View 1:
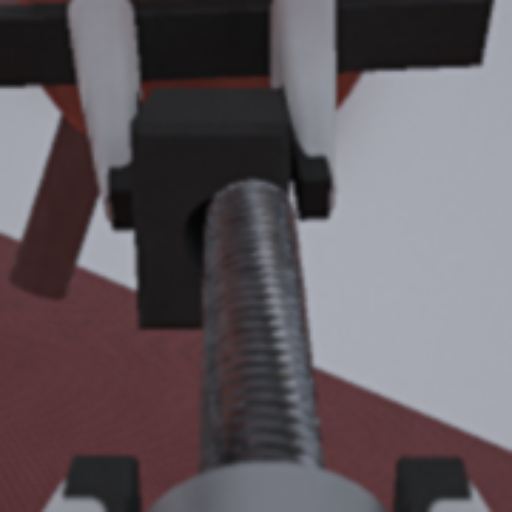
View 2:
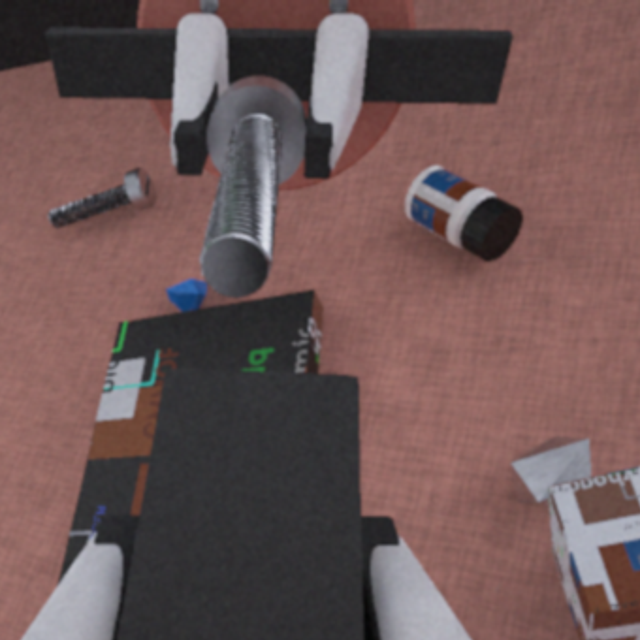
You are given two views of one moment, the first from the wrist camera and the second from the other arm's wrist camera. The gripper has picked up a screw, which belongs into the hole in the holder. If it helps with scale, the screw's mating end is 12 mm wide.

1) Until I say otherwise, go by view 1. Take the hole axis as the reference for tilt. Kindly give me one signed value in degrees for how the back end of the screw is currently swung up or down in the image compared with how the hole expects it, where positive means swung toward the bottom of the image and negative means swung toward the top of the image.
+15.0°
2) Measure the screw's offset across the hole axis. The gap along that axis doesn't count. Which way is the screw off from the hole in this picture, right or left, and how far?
Right, 4 mm
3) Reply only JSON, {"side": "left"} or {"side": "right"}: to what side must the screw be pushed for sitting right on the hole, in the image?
{"side": "left"}
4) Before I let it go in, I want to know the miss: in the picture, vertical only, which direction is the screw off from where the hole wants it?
Up
